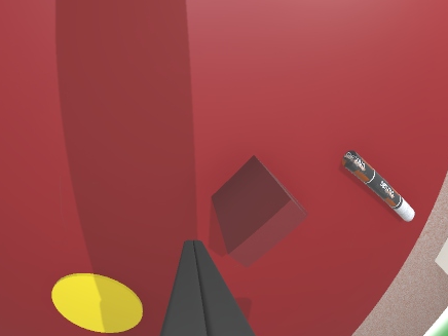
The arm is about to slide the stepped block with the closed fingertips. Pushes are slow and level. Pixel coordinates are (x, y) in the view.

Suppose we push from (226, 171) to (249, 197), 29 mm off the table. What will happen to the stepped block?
It slides along with almost no turn.
